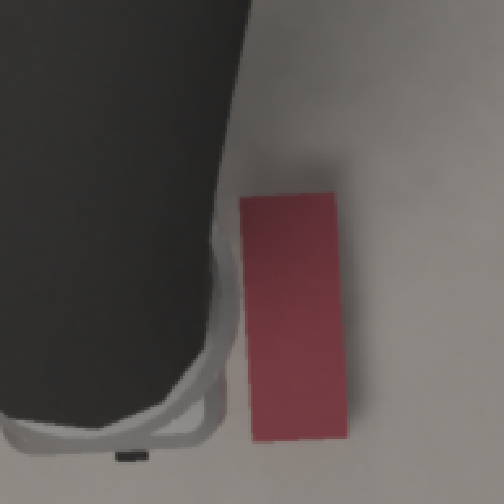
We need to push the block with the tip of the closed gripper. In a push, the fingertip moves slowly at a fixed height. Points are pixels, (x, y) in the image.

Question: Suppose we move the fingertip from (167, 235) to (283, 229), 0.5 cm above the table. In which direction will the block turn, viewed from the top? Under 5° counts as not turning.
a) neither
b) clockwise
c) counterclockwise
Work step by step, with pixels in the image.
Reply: In the image, it goes mostly right.
The center of mass is at (293, 317).
The push's line passes above the center of mass.
Pushing right, above the center of mass, turns it clockwise.
Answer: b
